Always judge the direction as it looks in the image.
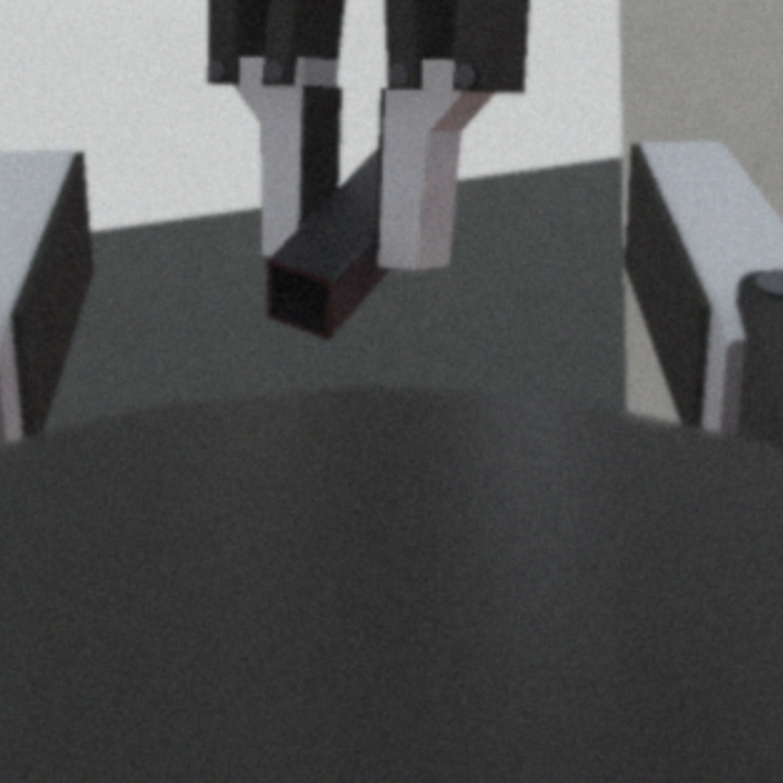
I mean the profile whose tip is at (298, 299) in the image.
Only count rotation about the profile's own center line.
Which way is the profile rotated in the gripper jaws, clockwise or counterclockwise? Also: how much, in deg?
Clockwise, 16°
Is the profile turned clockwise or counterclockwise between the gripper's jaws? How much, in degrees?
Clockwise, 16°
